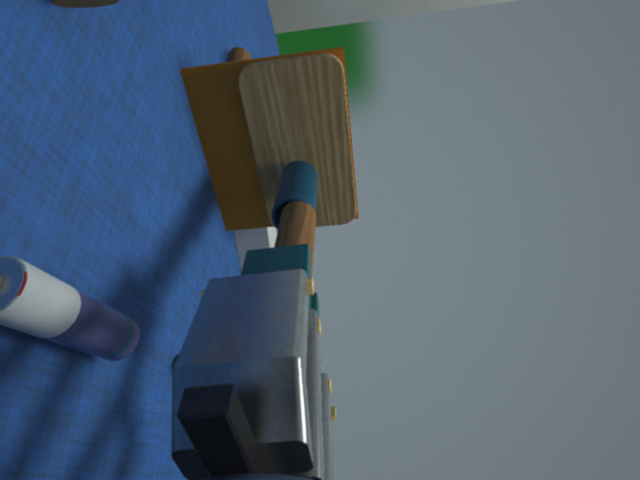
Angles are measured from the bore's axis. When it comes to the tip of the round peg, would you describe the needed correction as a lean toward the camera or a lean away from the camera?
Toward

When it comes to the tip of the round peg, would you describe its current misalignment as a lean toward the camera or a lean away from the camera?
Away

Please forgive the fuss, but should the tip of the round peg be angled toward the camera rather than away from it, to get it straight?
Yes

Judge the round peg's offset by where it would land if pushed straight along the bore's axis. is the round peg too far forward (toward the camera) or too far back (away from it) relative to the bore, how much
too far forward, 1.3 mm

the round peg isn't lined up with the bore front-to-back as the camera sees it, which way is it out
forward, toward the camera

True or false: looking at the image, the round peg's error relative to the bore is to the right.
True

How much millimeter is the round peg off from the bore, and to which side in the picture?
2.7 mm to the right

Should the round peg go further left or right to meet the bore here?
left
